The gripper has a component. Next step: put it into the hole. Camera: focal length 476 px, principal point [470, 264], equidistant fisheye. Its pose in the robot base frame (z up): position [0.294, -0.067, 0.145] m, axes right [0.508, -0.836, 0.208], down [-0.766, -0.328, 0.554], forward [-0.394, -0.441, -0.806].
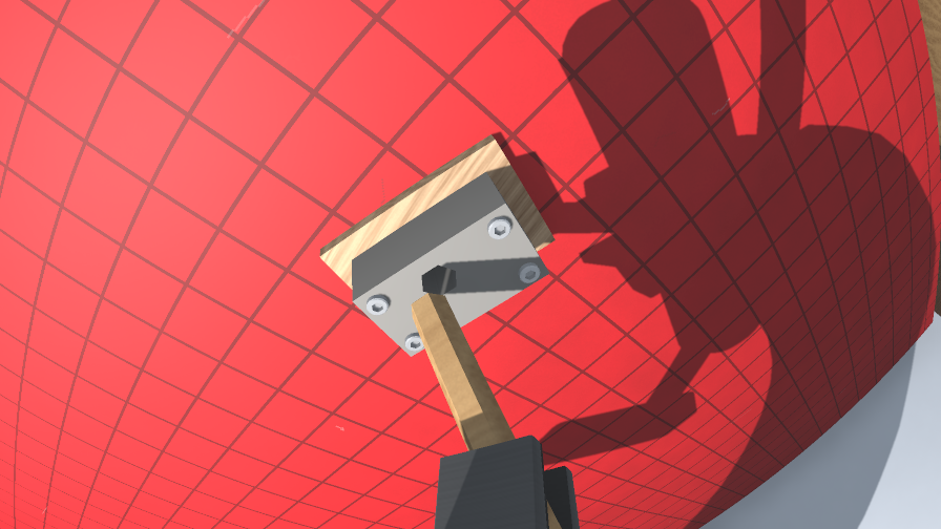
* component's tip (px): [428, 305]
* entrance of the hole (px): [439, 281]
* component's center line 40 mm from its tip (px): [480, 422]
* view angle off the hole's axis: 37°
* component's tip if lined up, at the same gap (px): [444, 302]
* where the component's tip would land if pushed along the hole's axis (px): [423, 284]
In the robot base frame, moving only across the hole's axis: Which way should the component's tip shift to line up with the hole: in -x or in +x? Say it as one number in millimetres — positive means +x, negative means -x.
+3
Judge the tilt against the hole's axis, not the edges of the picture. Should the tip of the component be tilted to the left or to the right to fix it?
The tip should be tilted to the right.
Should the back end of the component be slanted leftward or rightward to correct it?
It should be slanted leftward.
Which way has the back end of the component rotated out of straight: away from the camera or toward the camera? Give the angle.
Away from the camera, 10°
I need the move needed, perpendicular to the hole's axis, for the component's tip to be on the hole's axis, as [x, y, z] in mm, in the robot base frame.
[2.8, -4.1, 0.0]
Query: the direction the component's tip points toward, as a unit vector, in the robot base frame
[0.05, 0.23, -0.97]
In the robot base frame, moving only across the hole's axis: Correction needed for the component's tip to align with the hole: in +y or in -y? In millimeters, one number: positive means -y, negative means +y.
+4
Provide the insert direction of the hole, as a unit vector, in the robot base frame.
[0.00, 0.00, -1.00]
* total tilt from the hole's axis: 13°
